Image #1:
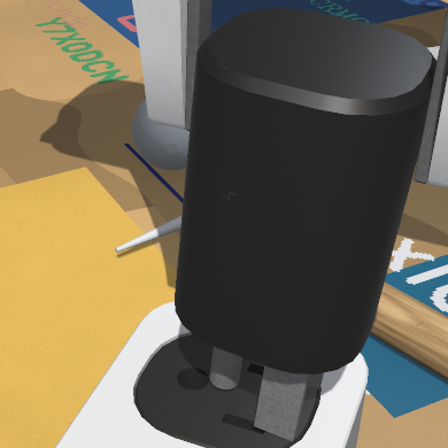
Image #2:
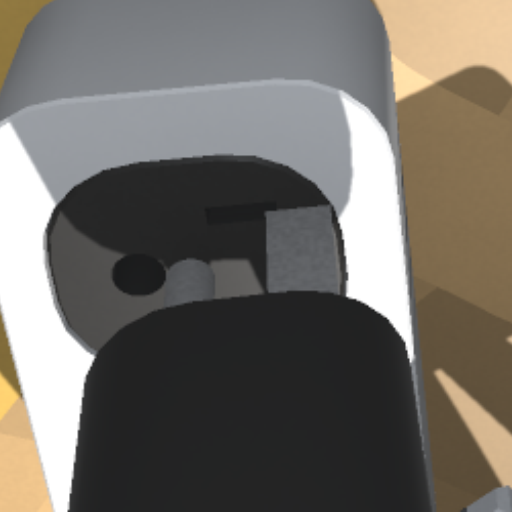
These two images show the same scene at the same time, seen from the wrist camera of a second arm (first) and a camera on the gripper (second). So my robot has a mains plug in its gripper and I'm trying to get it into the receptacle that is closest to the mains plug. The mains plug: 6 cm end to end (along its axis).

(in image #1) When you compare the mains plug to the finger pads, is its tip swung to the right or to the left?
left

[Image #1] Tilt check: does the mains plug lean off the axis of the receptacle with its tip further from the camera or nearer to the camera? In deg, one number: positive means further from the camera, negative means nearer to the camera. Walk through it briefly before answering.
If it were straight, the mains plug would be seen about 46° from end-on
It's seen about 45° from end-on
Its rear end leans 46 - 45 = 1° nearer to the camera, so its tip points further from the camera
=> 1

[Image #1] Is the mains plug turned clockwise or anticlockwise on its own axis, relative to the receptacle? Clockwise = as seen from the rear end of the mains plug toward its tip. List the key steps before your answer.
Across its tip, its midline runs from (211, 375) to (306, 413)
Matched to the receptacle, that would run from (210, 377) to (307, 411)
So it's rolled about 3° clockwise
=> clockwise

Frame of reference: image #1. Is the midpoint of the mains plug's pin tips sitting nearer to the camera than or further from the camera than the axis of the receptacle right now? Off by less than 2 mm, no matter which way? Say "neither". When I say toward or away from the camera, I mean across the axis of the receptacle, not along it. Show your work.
Image #1: tip at (257, 394), receptacle at (226, 388)
Image #2: tip at (250, 268), receptacle at (198, 269)
Let g be the gap along the axis, d the offset away from image #1's camera, and s the offset to the right in image #1
s ≈ 5.0 mm
In image #1 it looks -0.5 mm out along the axis: 0.72 g + 0.69 d - 0.02 s = -0.5
In image #2 it looks -0.5 mm out along the axis: 0.64 g - 0.66 d - 0.39 s = -0.5
Solving: g = 0.8 mm, d = -1.4 mm
=> neither

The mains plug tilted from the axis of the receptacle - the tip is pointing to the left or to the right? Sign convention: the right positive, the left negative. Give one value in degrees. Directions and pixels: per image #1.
-4

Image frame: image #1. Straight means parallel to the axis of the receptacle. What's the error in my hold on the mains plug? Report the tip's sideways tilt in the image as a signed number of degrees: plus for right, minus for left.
-4°
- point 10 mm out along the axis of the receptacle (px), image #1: (229, 342)
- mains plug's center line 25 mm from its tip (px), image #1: (279, 272)
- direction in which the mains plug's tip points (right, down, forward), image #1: [-0.02, 0.80, 0.60]
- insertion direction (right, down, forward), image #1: [0.04, 0.82, 0.57]
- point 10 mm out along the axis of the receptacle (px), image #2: (187, 339)
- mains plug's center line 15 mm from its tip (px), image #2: (251, 377)
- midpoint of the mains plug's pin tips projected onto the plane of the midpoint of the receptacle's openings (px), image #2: (250, 263)
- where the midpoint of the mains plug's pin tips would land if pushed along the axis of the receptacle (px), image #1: (257, 397)

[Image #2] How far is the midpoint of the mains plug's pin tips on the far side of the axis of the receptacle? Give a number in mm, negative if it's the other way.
-1.2

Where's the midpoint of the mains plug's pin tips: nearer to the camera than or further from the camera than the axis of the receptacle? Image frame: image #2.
nearer
